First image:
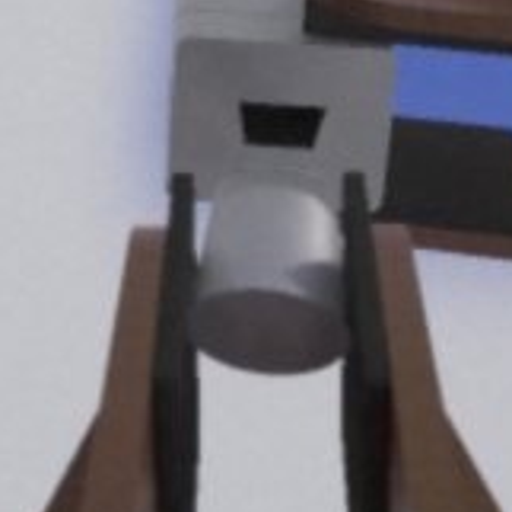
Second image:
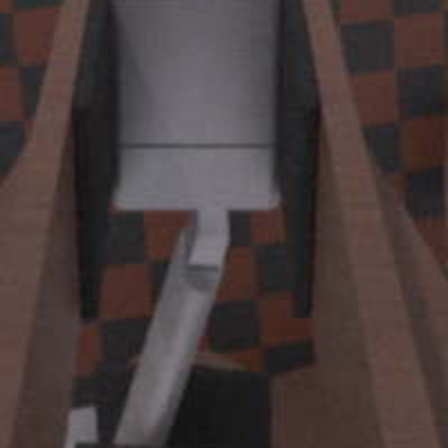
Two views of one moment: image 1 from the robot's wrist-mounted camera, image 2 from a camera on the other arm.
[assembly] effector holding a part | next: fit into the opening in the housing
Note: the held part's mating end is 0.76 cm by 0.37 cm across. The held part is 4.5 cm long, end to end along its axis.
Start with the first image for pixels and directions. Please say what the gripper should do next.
Tilt the part's back end 2° to the right and 16° away from the viewer, pivoting on its tip. Shift the part 1.1 mm to the right and 1.8 mm toward the viewer. Then slide it straight in.
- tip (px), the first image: (276, 185)
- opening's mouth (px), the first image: (280, 126)
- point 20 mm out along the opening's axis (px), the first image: (293, 227)
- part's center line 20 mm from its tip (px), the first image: (273, 238)
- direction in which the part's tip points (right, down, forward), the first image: [0.05, -0.03, 1.00]
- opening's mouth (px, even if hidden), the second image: (195, 151)
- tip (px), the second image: (213, 216)
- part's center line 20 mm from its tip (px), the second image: (169, 349)
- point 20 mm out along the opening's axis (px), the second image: (195, 306)
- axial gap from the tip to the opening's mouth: 8.7 mm
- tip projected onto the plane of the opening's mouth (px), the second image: (213, 147)
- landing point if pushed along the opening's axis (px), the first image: (271, 143)
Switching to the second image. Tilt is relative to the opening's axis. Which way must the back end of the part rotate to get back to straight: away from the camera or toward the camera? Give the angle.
Toward the camera, 5°
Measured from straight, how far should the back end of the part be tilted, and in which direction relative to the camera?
5°, toward the camera
